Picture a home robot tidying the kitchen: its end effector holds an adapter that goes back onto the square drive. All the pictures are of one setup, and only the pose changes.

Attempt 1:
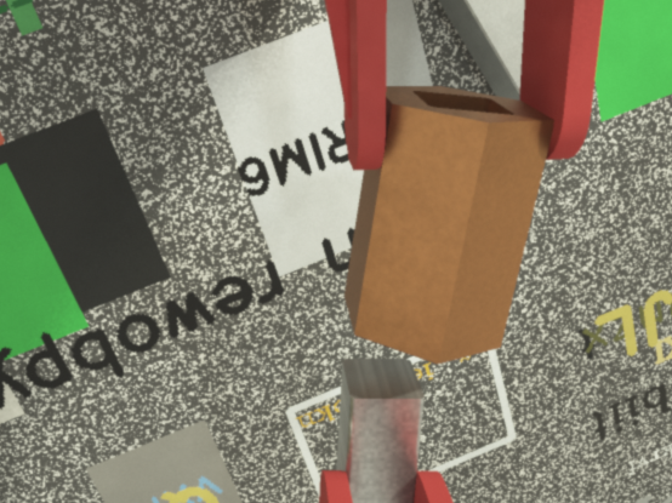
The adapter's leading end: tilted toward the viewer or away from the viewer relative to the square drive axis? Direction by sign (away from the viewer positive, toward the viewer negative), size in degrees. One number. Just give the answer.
-1
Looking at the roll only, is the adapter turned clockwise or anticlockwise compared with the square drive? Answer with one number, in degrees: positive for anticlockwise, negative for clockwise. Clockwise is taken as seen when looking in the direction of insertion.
0
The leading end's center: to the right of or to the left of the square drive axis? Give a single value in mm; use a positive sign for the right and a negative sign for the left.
5.5
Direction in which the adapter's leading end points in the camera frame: [-0.10, 0.94, 0.33]
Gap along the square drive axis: 10.7 mm

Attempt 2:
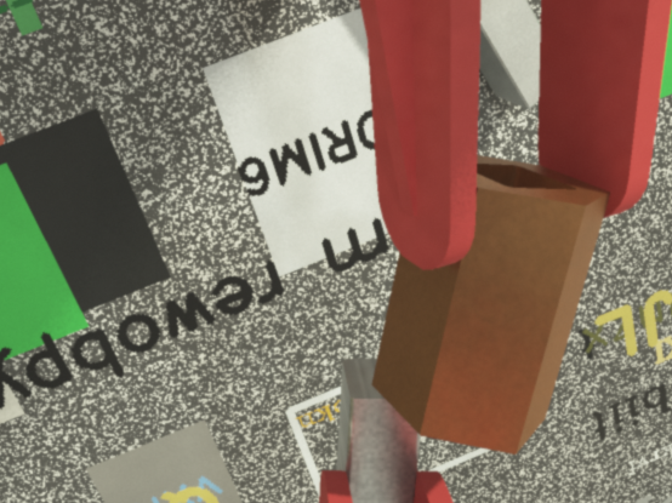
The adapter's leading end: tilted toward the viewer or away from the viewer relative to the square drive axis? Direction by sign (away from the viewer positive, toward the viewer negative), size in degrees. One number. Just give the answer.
-5
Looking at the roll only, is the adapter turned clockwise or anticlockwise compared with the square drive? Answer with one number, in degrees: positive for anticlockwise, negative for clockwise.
21
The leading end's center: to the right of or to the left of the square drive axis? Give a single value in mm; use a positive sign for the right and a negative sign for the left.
12.8
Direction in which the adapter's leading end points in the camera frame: [-0.14, 0.95, 0.28]
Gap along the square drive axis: 1.8 mm

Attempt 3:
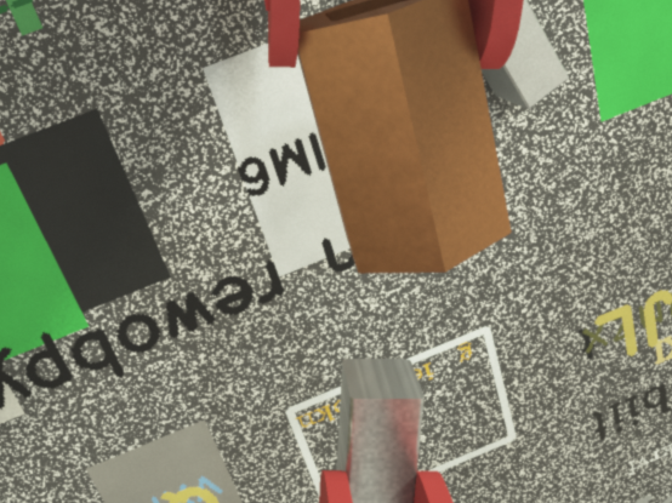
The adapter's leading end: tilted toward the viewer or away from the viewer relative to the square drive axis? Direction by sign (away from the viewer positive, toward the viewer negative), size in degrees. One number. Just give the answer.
4
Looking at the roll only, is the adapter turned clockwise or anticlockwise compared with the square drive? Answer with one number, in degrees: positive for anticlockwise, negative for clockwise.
0
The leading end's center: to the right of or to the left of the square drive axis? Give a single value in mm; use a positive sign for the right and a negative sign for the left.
5.2
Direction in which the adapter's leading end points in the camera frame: [0.28, 0.90, 0.32]
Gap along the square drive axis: 26.9 mm

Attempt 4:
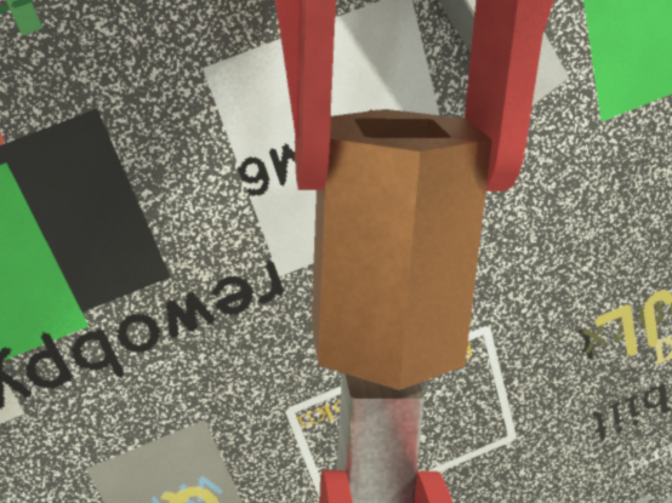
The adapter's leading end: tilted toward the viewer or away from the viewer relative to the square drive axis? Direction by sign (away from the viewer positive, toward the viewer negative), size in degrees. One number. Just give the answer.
0
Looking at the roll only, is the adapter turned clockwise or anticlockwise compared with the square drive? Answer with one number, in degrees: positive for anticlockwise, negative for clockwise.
0
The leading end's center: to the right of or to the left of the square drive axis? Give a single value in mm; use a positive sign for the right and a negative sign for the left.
0.0
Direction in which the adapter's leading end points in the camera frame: [-0.01, 0.94, 0.33]
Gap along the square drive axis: 6.6 mm

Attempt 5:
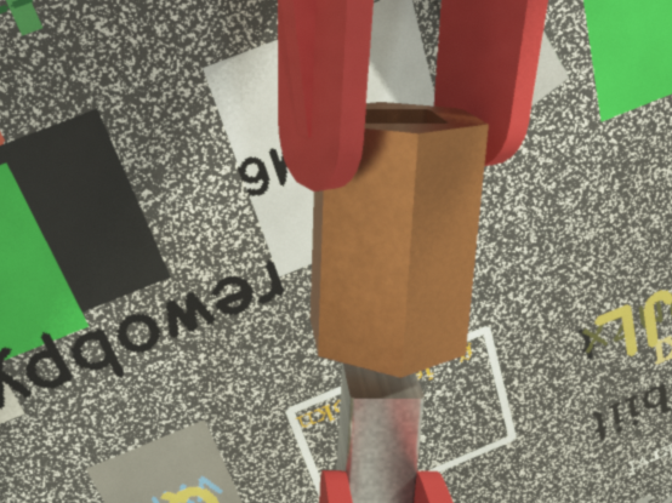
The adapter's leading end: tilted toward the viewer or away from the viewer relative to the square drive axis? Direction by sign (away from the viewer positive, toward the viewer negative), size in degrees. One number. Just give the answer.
-2
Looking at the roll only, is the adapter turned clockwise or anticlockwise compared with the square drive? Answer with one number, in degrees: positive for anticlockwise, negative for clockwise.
1
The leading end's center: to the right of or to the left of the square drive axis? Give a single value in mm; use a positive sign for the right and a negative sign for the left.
-0.2
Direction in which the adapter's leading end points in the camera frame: [0.00, 0.96, 0.29]
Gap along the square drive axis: 8.2 mm

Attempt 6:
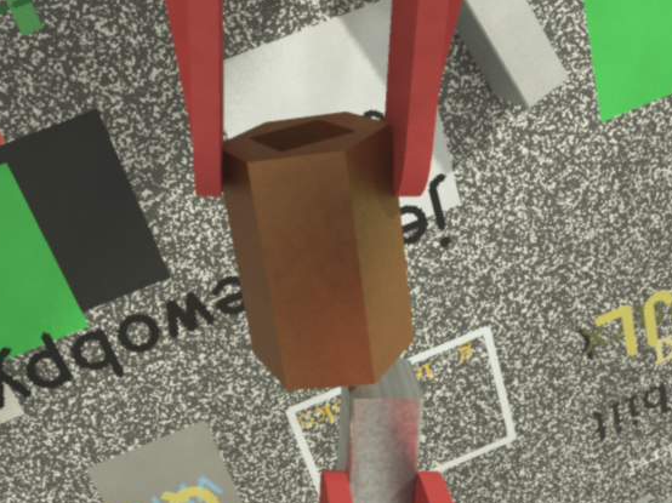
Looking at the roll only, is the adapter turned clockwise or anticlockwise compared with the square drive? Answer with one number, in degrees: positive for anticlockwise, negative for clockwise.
23
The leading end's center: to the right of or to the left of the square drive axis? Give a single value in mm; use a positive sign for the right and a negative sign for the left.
-8.9
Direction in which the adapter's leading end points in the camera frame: [0.16, 0.93, 0.32]
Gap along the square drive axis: 5.9 mm

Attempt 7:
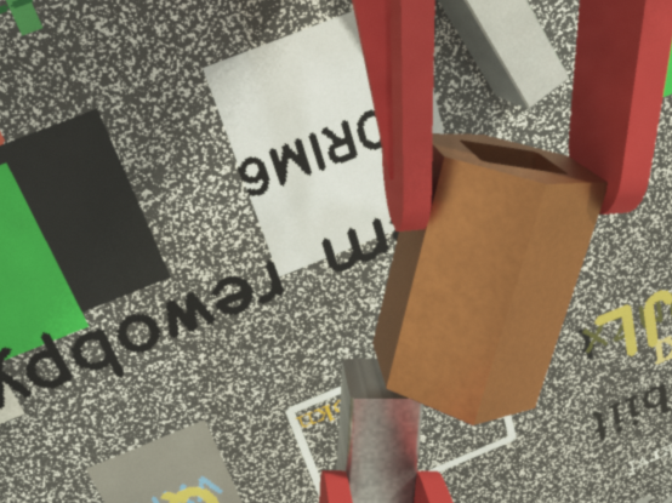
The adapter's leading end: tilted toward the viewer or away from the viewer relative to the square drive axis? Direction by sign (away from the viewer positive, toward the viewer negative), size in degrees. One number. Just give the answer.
-3
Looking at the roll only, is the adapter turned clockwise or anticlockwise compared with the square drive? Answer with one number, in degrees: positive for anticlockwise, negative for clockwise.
0
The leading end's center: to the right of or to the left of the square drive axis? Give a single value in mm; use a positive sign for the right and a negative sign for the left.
11.3
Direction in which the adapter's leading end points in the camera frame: [-0.16, 0.93, 0.32]
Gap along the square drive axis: 3.9 mm

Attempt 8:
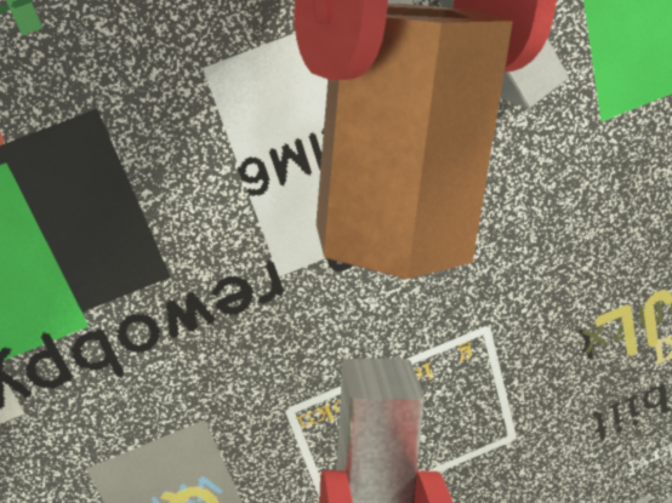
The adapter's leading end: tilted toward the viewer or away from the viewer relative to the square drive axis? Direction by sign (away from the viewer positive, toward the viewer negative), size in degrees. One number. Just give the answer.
0
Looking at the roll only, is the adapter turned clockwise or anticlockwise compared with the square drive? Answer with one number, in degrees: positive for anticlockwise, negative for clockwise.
1
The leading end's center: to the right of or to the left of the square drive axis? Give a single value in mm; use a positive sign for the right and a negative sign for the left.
-0.3
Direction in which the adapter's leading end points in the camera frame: [-0.05, 0.94, 0.35]
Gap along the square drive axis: 24.0 mm
